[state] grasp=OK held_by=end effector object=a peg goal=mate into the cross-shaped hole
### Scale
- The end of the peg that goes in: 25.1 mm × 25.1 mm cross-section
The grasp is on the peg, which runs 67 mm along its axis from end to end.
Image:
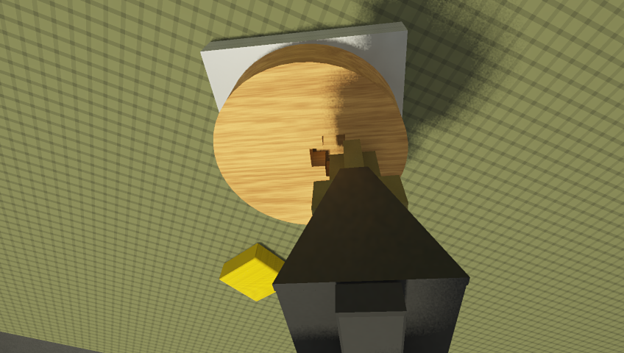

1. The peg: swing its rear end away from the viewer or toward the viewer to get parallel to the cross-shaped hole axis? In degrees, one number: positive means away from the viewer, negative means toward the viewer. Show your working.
Tip at (352, 159)
10 mm back along its center line: (353, 168)
If it were straight, that would be at (353, 170)
The difference has a component of 1.6 px toward the viewer
At about 1.48 px/mm, that's 1.6 / 1.48 = 1.1 mm
Its rear end leans asin(1.1 / 10) = 6° that way, so its tip points away from the viewer
So: 6
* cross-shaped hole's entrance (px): (335, 156)
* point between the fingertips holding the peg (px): (356, 207)
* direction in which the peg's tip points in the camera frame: [0.06, -0.53, 0.85]
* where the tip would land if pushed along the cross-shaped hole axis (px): (352, 155)
